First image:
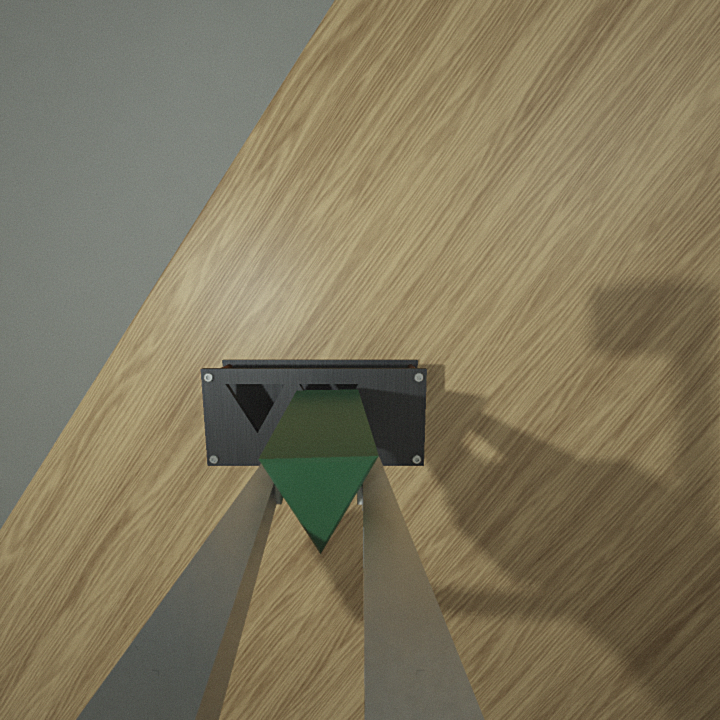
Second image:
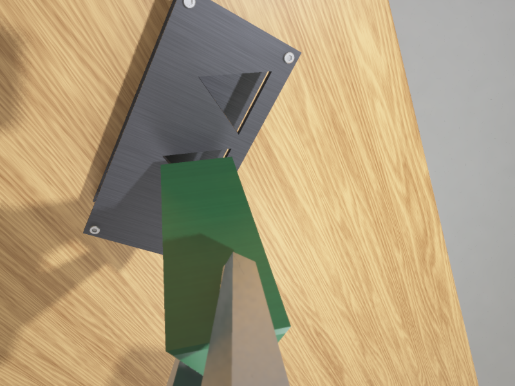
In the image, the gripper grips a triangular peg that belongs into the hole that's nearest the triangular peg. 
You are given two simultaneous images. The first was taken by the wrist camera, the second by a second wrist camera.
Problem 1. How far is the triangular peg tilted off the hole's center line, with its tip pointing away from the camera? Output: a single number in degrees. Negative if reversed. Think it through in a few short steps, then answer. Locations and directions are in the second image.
Tip at (198, 176)
50 mm back along its center line: (208, 231)
If it were straight, that would be at (207, 225)
The difference has a component of 7.0 px farther from the camera
At about 1.76 px/mm, that's 7.0 / 1.76 = 4.0 mm
Its tail end leans asin(4.0 / 50) = 5° that way, so its tip points closer to the camera
Final answer: -5
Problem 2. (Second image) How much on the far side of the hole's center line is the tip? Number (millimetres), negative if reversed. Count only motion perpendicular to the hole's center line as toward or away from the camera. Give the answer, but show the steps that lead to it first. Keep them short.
The second image: tip at (198, 176), hole at (199, 170)
The first image: tip at (327, 406), hole at (329, 400)
Let g be the gap along the axis, d the offset away from the second image's camera, and s the offset to the right in the second image
s ≈ -1.1 mm
In the second image it looks 3.8 mm out along the axis: 0.44 g + 0.9 d = 3.8
In the first image it looks 4.1 mm out along the axis: 0.28 g - 0.75 d - 0.6 s = 4.1
Solving: g = 10.2 mm, d = -0.8 mm
Final answer: -0.8
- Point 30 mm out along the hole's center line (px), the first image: (324, 414)
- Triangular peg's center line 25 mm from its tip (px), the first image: (326, 417)
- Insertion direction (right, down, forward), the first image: [0.00, -0.16, 0.99]
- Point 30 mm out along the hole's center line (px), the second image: (203, 194)
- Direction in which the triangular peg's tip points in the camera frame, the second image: [-0.22, -0.54, 0.81]
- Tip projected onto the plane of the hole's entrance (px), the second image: (197, 169)
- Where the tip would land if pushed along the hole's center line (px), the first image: (329, 402)
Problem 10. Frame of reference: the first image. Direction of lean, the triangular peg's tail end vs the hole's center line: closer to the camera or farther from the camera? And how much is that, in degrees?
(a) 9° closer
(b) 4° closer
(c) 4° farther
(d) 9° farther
b
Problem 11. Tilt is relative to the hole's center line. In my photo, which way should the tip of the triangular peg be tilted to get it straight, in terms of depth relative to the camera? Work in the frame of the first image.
Toward the camera
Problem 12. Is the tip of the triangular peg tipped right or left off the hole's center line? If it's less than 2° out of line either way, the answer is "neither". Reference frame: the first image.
Left
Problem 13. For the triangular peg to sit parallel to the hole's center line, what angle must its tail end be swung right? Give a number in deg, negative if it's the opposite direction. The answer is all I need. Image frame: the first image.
-3
